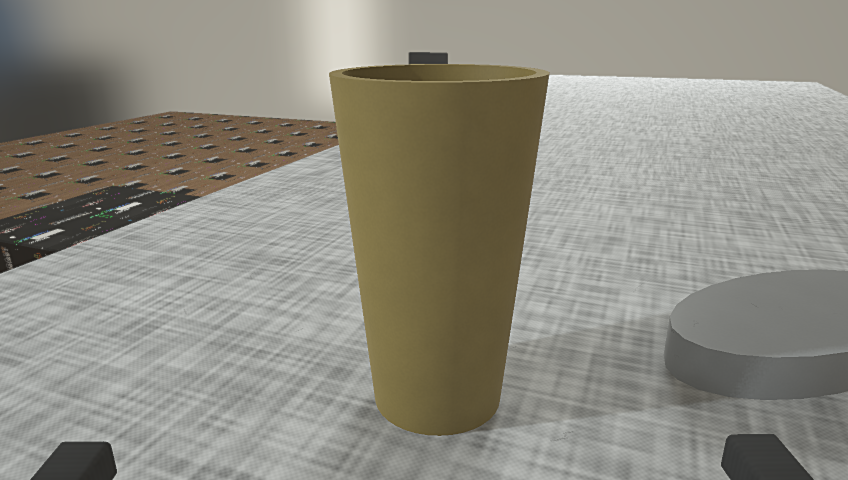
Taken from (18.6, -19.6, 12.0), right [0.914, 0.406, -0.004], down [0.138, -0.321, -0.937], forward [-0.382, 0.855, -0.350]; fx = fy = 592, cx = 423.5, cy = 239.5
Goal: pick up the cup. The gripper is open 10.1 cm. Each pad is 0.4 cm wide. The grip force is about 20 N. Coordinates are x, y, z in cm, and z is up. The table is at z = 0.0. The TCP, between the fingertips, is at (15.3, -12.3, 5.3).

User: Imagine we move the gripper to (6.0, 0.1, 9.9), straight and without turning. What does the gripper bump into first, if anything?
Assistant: The cup
